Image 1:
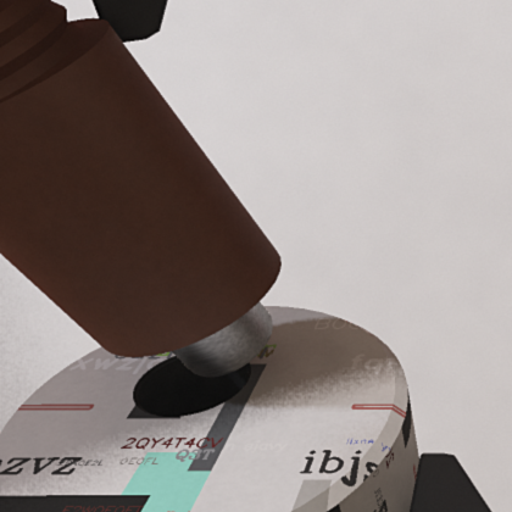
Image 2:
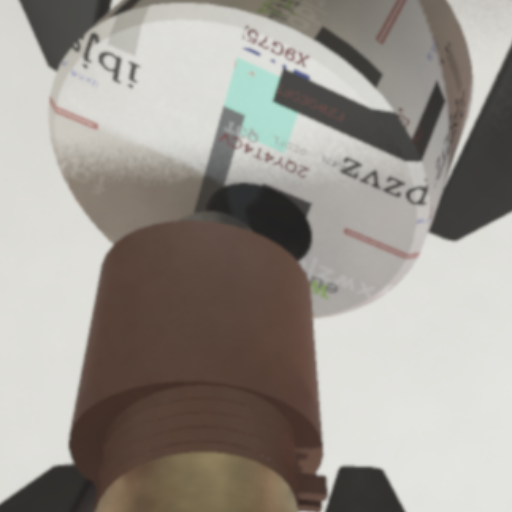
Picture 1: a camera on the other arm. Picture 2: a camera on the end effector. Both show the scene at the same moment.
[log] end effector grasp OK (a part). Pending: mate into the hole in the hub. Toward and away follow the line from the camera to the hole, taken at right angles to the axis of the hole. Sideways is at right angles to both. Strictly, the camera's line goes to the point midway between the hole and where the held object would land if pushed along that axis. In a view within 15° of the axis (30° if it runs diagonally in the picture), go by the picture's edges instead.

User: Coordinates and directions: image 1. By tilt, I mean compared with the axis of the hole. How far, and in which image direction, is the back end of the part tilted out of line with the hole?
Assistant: 19° to the left
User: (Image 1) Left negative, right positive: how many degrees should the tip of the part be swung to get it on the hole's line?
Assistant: -19°
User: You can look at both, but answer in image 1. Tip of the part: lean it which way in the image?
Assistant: Left
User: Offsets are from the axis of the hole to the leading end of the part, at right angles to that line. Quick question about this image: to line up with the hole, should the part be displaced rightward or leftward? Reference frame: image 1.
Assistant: It should be displaced leftward.
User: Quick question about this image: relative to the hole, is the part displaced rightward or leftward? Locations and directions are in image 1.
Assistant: It's displaced rightward.
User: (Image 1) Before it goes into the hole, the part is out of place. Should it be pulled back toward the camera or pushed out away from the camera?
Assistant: Pulled back
